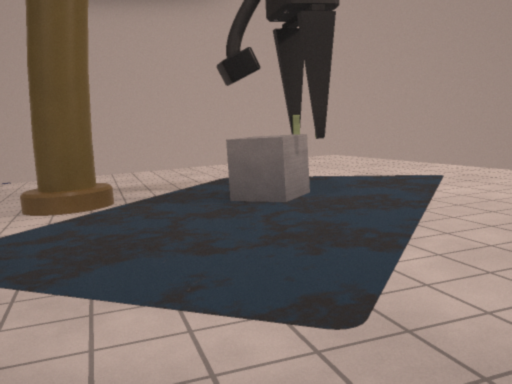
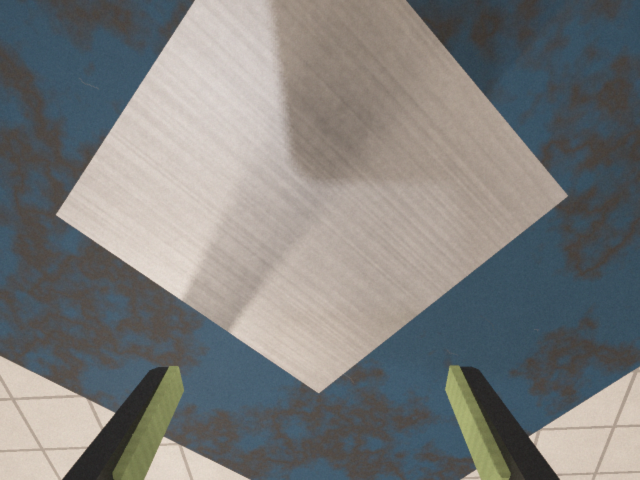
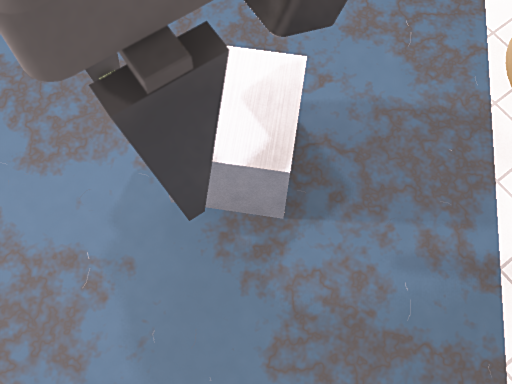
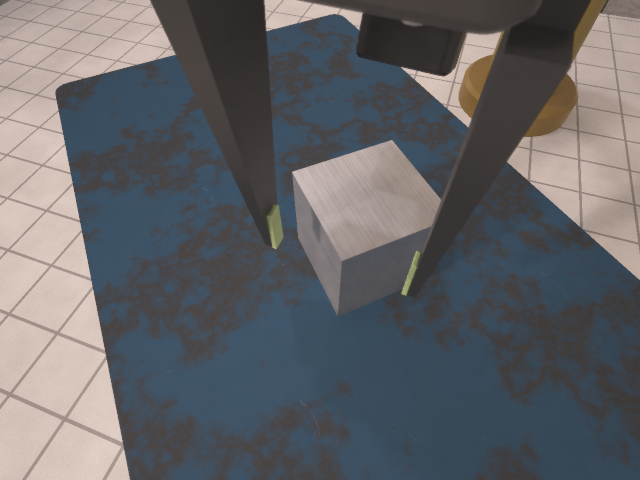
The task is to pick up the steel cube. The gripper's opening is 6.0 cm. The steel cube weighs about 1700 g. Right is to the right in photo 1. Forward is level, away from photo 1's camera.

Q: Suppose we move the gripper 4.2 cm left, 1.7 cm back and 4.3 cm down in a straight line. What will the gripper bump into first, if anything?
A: The steel cube
